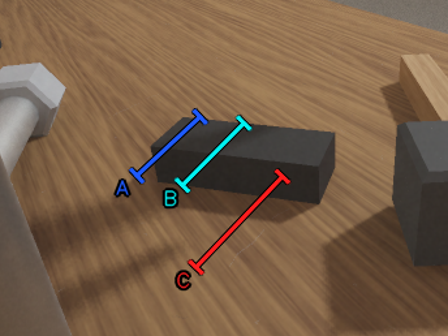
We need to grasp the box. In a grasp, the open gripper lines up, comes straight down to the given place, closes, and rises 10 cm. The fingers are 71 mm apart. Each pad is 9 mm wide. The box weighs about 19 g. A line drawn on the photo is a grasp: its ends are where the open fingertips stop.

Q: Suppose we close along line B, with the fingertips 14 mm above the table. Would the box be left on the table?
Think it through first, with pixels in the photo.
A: Open fingertips: (182, 185) and (243, 123)
Way in: clear.
The fingers overlap it by 9 mm from their tips.
Width at the pads: 36 mm
Once gripped, the pads press on it head-on.
Weight: about 19 g
Center of mass: (245, 157), 17 mm horizontally from the middle of where it's gripped
The pads can hold that.
Answer: No
